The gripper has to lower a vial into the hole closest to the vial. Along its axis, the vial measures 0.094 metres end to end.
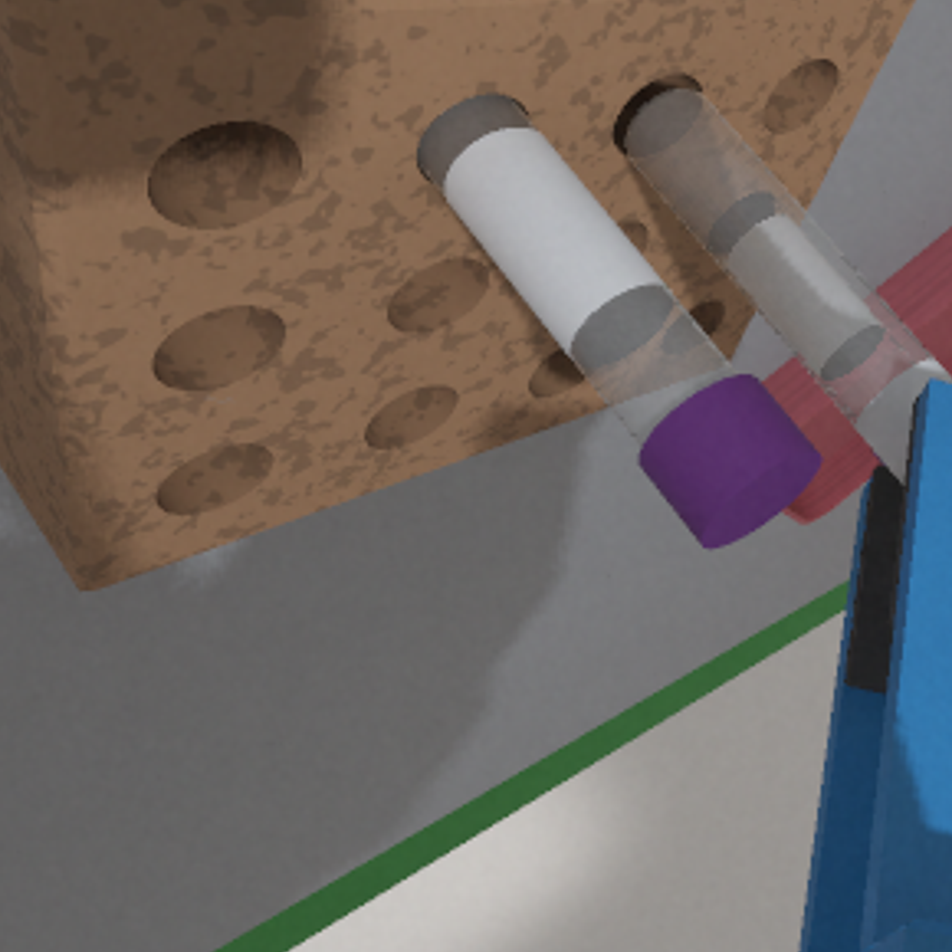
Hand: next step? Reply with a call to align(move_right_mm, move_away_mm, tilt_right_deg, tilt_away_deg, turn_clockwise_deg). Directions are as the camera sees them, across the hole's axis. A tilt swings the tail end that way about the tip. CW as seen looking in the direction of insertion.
align(0.1, -0.1, 0, 0, 0)

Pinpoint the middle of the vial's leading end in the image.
(664, 124)

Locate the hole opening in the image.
(659, 116)

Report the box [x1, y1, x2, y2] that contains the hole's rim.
[612, 74, 703, 157]

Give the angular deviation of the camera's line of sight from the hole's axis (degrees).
56.2°

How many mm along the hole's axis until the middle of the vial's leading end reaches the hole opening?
1.2 mm

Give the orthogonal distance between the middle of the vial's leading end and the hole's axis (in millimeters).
0.1 mm
